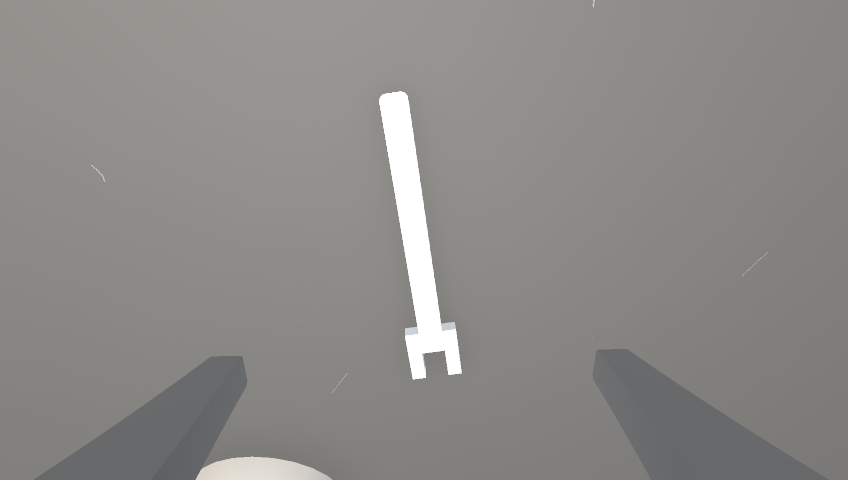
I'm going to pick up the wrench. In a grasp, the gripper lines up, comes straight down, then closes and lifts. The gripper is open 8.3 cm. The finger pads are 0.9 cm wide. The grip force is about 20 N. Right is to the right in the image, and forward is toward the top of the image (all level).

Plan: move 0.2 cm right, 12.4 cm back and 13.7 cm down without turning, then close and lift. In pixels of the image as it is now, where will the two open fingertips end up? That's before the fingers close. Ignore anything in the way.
[358, 390] and [484, 388]

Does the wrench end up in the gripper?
No

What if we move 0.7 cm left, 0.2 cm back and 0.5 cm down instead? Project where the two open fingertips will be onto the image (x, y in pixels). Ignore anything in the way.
[226, 364] and [556, 358]
